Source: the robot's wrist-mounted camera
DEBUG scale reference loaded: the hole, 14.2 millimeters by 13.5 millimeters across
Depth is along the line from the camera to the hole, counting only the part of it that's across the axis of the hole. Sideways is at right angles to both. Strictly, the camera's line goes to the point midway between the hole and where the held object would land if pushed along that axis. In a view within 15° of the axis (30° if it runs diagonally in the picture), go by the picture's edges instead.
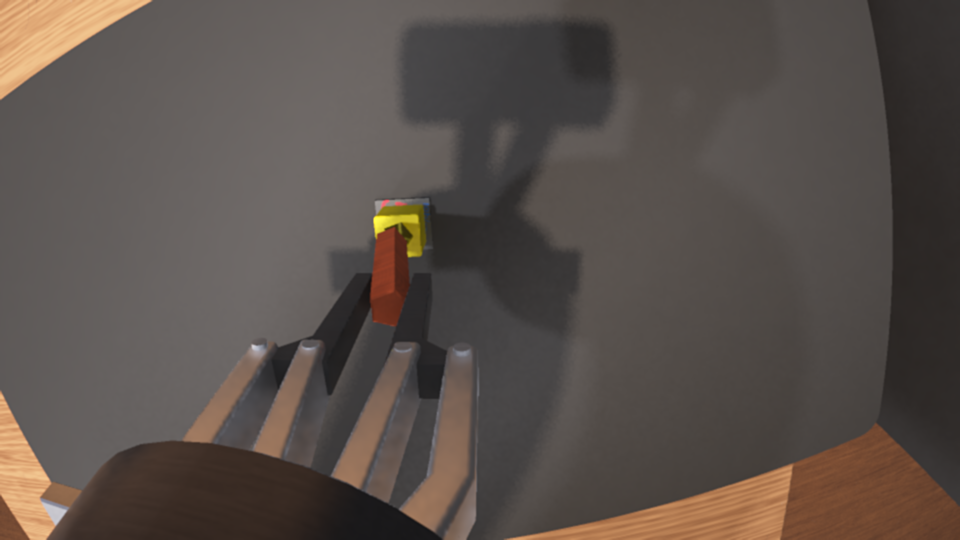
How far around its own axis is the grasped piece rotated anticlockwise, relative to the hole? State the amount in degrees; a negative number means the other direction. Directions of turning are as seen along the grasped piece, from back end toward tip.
-2
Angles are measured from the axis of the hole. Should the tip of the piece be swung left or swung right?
It should be swung right.
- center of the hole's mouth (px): [397, 236]
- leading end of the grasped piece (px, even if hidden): [390, 241]
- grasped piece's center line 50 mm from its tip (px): [389, 285]
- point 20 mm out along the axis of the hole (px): [390, 251]
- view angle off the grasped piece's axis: 19 degrees
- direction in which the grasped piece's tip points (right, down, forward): [-0.16, -0.36, 0.92]
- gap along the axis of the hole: 8.0 mm
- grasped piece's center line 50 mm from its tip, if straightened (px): [366, 286]
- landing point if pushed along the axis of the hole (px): [393, 235]
